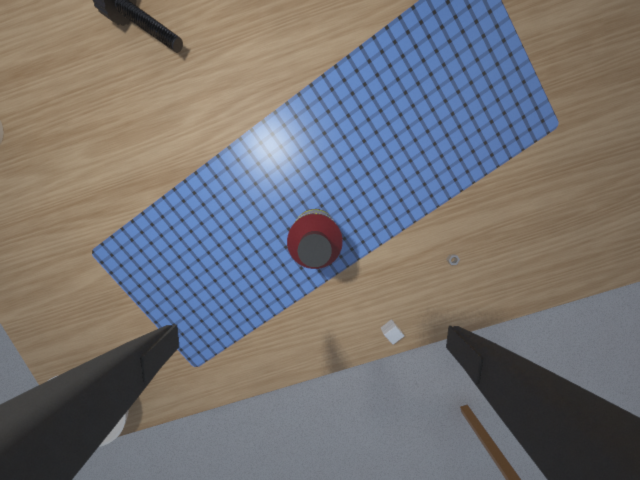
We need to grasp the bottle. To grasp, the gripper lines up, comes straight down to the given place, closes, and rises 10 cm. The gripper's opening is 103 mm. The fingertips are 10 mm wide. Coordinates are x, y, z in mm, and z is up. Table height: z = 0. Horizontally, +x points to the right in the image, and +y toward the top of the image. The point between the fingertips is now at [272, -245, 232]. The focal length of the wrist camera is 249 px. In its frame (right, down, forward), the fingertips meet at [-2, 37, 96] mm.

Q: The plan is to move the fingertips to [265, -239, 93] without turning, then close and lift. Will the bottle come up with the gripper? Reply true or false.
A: true
